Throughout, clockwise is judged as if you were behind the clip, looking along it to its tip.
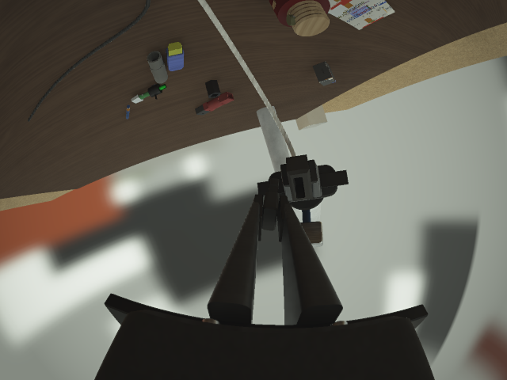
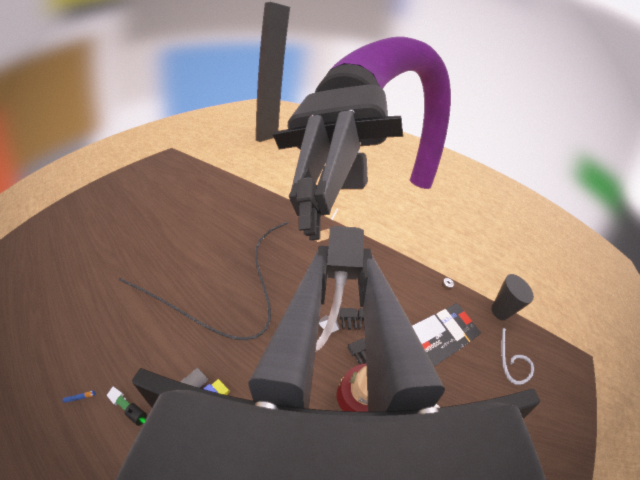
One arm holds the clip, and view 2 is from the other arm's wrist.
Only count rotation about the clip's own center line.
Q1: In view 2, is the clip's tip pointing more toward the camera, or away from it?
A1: Toward
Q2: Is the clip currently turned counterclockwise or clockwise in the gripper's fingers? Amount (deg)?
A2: 0 deg
